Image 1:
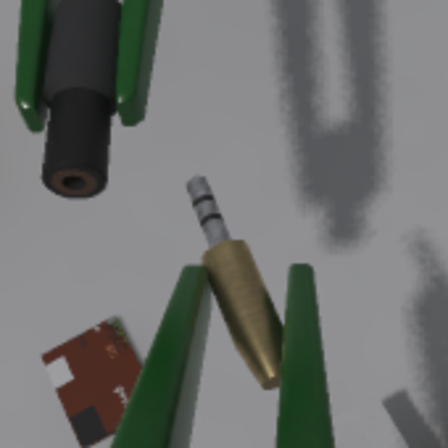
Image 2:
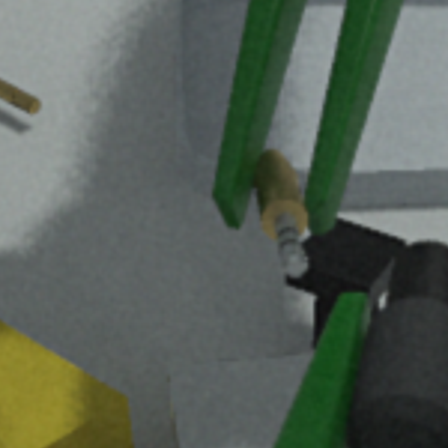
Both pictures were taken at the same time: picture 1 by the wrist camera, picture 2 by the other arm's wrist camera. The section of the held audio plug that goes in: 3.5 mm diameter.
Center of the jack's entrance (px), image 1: (74, 182)
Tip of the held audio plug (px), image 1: (195, 180)
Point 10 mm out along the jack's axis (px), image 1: (69, 237)
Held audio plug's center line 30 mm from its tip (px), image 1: (263, 347)
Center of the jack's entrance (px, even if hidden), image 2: (429, 270)
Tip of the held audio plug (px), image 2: (295, 267)
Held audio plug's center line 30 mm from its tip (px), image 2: (274, 175)
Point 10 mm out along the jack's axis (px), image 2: (435, 234)
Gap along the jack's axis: 1 mm
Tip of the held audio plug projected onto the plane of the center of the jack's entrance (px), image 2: (294, 270)
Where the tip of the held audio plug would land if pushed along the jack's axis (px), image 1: (195, 176)
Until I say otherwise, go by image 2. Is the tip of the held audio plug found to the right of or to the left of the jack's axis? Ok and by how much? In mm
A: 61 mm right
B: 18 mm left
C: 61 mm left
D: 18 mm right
B
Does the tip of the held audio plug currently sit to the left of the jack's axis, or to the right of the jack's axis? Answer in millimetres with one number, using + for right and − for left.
-18
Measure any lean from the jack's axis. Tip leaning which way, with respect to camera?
Toward the camera.
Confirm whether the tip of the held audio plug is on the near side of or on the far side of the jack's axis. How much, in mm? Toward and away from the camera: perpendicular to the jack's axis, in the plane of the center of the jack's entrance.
Far side, 6 mm
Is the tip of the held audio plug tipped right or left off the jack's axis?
Right
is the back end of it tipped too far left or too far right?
left
